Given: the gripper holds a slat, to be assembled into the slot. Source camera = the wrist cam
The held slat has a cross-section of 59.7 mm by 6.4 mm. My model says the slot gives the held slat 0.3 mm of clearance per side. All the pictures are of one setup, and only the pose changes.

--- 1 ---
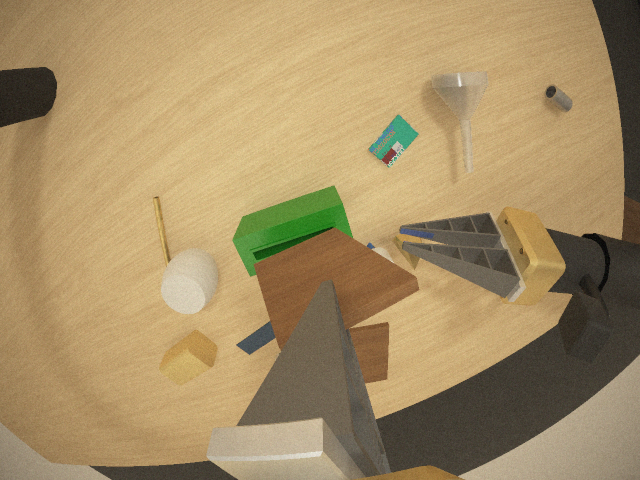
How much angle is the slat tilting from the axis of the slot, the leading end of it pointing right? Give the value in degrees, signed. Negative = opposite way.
-12

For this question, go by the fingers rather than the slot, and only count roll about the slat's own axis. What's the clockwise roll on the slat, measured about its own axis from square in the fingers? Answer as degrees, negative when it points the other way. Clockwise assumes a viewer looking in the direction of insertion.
1

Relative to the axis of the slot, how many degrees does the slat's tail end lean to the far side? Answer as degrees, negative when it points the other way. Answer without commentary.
-11

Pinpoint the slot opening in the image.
(293, 243)

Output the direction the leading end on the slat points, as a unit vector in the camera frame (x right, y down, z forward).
[-0.29, -0.24, 0.93]

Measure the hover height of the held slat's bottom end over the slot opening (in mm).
13.0 mm

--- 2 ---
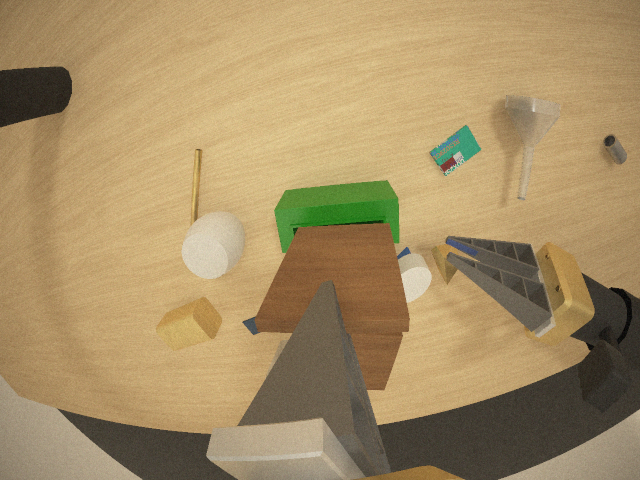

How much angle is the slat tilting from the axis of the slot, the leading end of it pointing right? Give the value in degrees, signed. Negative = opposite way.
4

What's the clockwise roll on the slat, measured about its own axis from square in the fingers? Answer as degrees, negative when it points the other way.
12

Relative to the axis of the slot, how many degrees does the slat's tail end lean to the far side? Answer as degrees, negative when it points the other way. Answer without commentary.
-1

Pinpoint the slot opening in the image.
(338, 228)

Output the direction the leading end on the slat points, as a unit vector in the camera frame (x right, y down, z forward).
[0.12, -0.42, 0.90]

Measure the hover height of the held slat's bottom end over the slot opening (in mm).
2.2 mm

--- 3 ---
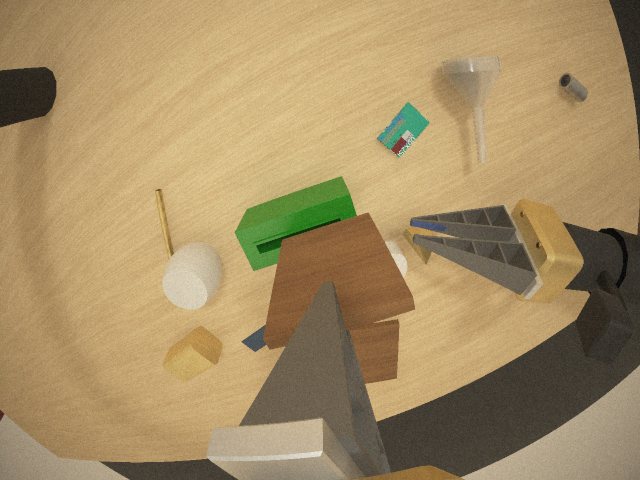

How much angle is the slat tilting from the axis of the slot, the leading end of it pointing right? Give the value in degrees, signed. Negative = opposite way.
1

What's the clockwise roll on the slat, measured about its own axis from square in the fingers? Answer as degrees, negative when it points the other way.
0

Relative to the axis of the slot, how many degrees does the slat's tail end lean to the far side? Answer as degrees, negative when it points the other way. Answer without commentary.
-2

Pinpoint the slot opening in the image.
(298, 236)

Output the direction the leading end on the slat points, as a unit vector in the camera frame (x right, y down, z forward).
[-0.03, -0.40, 0.91]

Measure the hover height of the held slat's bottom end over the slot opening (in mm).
2.5 mm

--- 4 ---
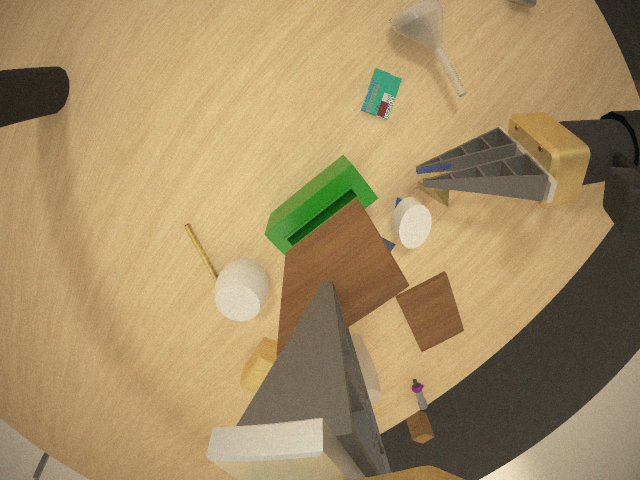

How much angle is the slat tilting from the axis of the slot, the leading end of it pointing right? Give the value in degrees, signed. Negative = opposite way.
0

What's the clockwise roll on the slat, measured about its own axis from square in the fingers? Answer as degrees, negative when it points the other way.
-21

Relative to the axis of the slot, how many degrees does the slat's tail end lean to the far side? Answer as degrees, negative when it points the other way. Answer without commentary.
0

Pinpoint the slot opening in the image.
(321, 217)

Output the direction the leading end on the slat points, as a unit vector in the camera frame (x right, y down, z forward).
[-0.06, -0.41, 0.91]

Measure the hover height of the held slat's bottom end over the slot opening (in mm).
21.6 mm

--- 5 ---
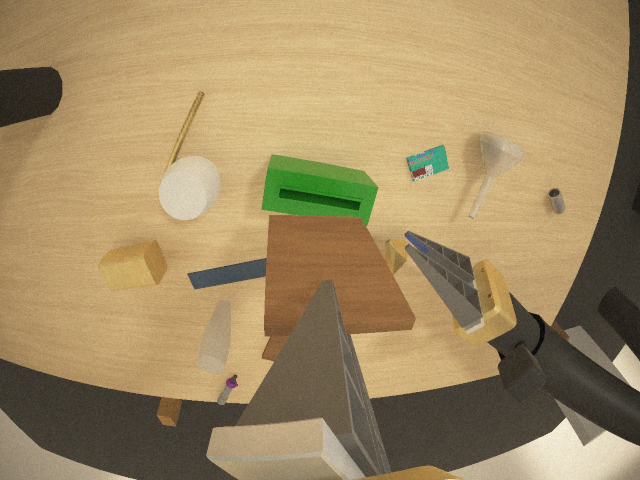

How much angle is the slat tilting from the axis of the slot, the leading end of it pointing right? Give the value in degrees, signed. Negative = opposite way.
-1

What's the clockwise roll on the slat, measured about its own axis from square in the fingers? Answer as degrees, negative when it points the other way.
23

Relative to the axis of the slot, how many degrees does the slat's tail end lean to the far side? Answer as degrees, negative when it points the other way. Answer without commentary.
2

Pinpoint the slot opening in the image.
(320, 199)

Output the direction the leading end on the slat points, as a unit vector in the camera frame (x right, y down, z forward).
[-0.12, -0.49, 0.87]

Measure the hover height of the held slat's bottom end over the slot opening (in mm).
28.0 mm

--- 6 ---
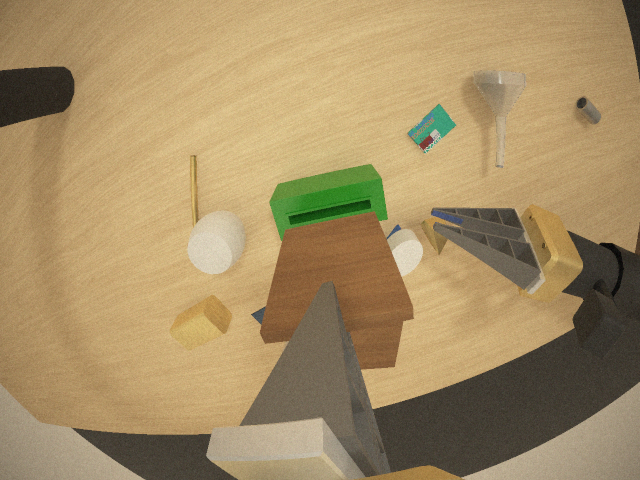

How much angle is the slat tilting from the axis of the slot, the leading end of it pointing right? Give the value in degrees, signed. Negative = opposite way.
0

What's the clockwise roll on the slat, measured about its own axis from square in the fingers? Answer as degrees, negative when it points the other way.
6

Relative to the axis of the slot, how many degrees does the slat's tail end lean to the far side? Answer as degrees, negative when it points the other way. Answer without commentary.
0

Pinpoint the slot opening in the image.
(329, 212)

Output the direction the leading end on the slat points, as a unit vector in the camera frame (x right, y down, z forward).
[0.01, -0.45, 0.89]

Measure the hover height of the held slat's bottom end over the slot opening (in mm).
22.3 mm

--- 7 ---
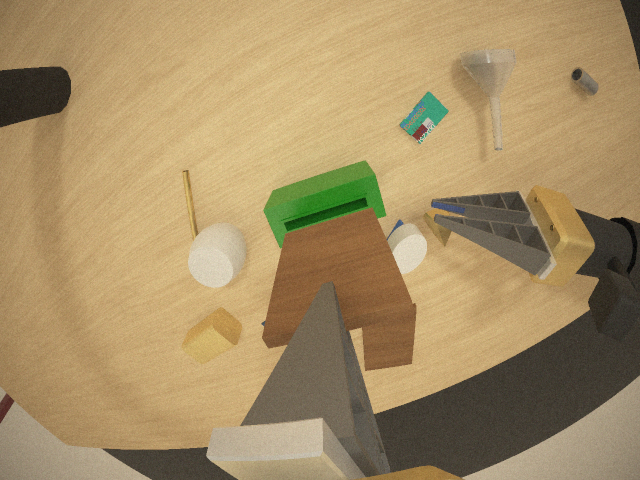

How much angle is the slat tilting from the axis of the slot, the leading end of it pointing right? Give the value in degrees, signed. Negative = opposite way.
0

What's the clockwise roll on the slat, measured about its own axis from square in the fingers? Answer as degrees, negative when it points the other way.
0

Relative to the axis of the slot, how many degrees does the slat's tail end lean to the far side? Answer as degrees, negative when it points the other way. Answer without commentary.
0

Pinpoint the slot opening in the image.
(325, 214)

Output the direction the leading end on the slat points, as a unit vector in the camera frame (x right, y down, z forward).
[0.00, -0.45, 0.89]

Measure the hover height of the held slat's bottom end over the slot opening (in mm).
16.2 mm

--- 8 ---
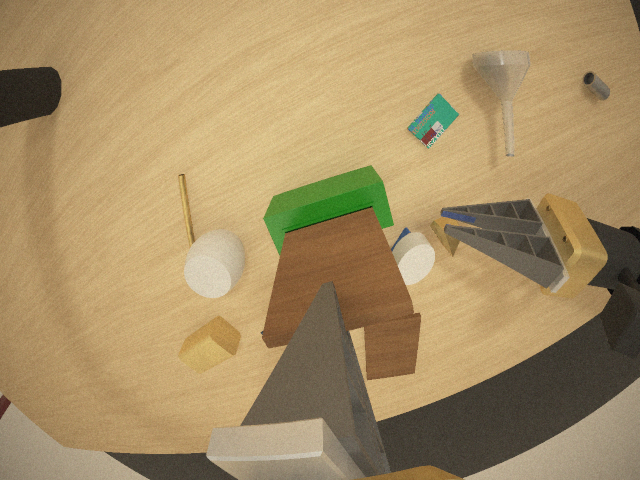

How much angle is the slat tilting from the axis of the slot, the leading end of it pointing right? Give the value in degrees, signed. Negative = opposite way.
0

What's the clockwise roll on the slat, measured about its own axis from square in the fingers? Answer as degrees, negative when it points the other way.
0

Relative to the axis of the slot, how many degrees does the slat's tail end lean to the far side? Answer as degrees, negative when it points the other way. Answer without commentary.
0

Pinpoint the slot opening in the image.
(329, 223)

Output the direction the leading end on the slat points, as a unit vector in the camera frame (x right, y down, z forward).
[0.00, -0.45, 0.89]

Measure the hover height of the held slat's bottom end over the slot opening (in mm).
1.8 mm
